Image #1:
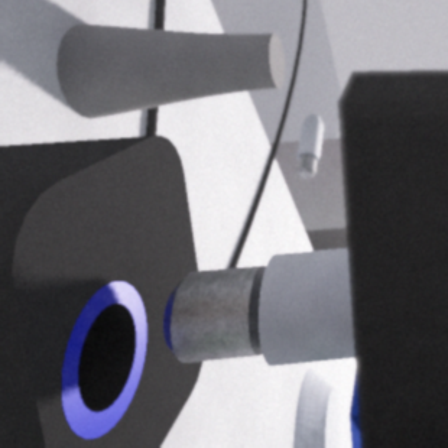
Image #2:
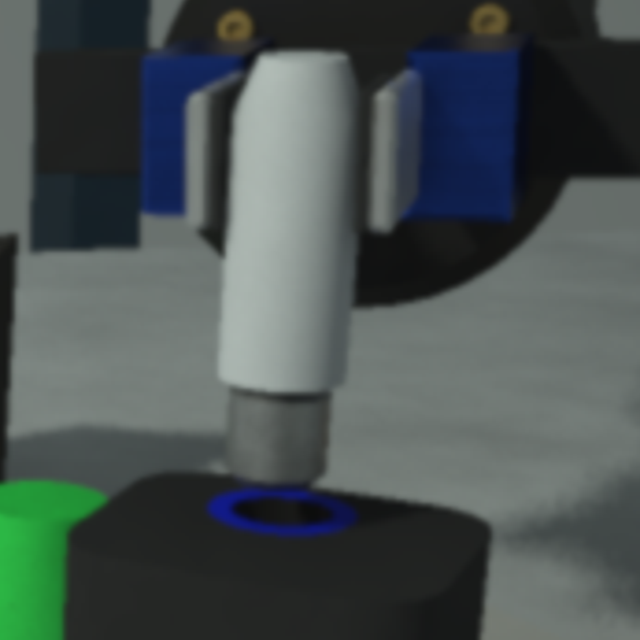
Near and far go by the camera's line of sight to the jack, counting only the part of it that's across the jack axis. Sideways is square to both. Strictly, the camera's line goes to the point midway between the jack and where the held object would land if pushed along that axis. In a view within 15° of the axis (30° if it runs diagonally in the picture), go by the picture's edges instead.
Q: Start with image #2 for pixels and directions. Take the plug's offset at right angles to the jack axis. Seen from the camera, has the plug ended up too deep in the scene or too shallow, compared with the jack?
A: Too shallow
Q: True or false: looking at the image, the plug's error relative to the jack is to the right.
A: False
